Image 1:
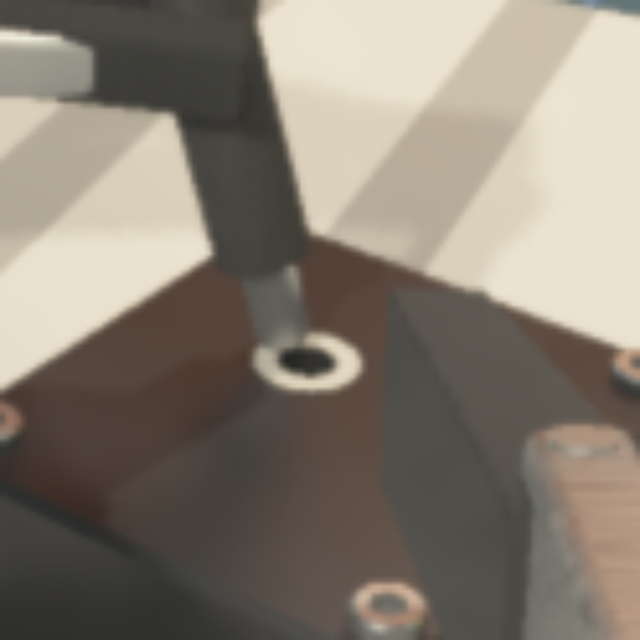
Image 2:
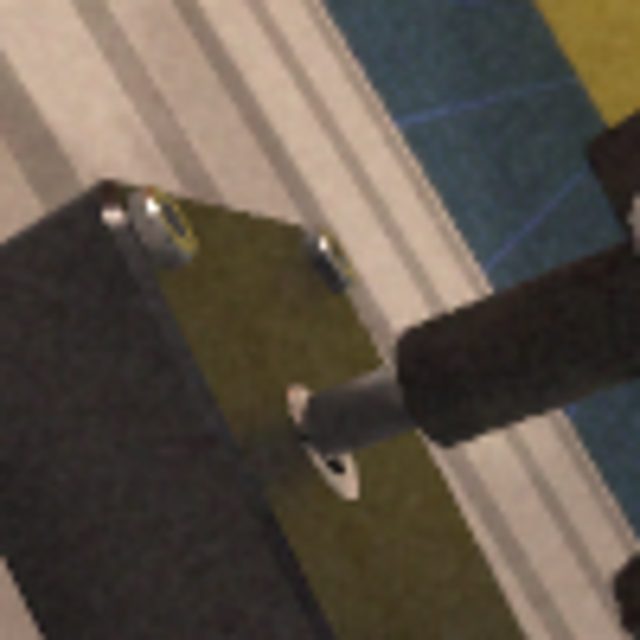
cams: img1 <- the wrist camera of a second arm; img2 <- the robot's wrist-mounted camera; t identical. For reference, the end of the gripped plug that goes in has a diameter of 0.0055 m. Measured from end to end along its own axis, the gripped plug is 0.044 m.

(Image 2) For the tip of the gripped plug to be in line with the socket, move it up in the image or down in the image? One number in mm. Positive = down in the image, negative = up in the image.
1.3
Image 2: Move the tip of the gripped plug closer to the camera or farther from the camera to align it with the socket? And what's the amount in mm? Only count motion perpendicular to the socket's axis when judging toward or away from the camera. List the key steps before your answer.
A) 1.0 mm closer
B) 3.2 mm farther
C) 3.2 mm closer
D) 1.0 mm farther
Image 2: tip at (313, 430), socket at (324, 443)
Image 1: tip at (285, 341), socket at (307, 361)
Let g be the gap along the axis, d the offset away from image 2's camera, and s the offset downward in image 2
s ≈ -1.3 mm
In image 2 it looks -0.2 mm out along the axis: 0.96 g + 0.27 d = -0.2
In image 1 it looks -2.3 mm across the axis (right is positive): 0.9 d - 0.43 s = -2.3
Solving: g = 0.7 mm, d = -3.2 mm
=> B
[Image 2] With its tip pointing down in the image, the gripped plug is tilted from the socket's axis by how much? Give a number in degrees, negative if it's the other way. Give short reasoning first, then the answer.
Tip at (313, 430)
20 mm back along its center line: (528, 349)
If it were straight, that would be at (527, 311)
The difference has a component of 33.8 px down in the image
At about 12.88 px/mm, that's 33.8 / 12.88 = 2.6 mm
Its tail end leans asin(2.6 / 20) = 7° that way, so its tip points up in the image
=> -7
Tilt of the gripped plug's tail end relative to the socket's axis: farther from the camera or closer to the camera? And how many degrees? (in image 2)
Closer, 13 deg
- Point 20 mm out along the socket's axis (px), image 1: (319, 188)
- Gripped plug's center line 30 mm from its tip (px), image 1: (219, 83)
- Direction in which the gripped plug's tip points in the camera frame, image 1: [0.25, 0.84, 0.48]
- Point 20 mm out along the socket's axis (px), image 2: (533, 326)
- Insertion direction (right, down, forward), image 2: [-0.83, 0.49, 0.27]
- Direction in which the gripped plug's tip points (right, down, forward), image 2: [-0.80, 0.34, 0.49]
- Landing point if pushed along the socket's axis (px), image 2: (307, 434)
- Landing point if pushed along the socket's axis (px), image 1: (285, 347)
